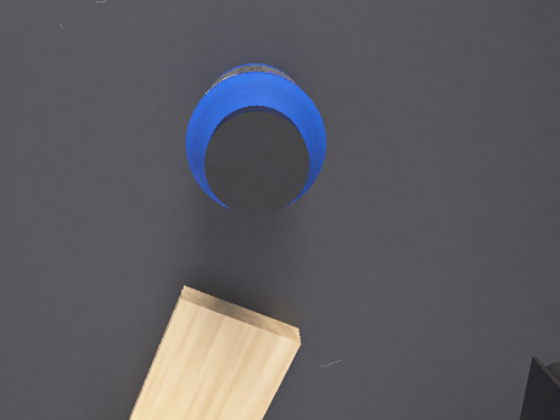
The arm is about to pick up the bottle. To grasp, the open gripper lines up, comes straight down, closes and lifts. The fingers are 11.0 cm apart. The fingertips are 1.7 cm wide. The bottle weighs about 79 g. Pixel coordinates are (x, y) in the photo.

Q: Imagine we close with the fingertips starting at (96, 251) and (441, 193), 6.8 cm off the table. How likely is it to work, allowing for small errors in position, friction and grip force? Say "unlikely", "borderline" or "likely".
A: unlikely
